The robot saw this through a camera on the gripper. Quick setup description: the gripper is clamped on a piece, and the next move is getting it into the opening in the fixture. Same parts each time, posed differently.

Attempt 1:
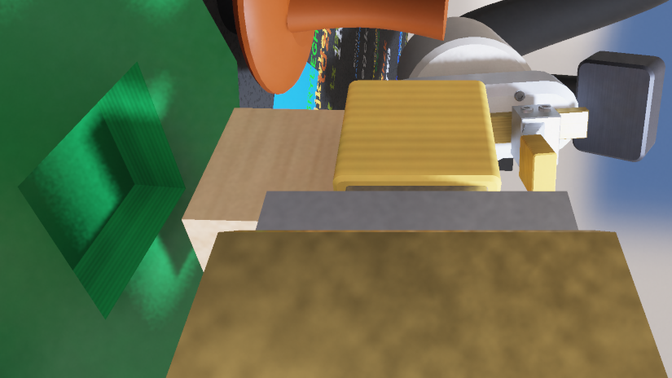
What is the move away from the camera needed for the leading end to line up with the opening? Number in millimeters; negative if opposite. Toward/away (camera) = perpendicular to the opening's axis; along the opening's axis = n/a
-13.3

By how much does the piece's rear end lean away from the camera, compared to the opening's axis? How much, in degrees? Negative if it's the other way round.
3

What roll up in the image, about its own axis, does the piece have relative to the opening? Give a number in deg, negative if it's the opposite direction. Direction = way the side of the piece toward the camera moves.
-1
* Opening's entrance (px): [121, 187]
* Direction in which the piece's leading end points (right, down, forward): [-1.00, -0.02, 0.02]

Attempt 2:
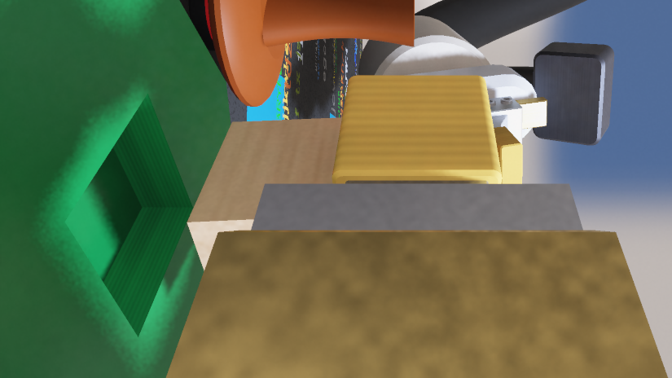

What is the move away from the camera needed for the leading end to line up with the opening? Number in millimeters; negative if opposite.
-6.6

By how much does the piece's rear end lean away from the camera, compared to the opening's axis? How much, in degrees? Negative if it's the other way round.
1

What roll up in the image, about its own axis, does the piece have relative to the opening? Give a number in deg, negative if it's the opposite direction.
6
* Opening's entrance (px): [143, 213]
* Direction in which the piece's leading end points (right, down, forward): [-1.00, 0.04, -0.02]
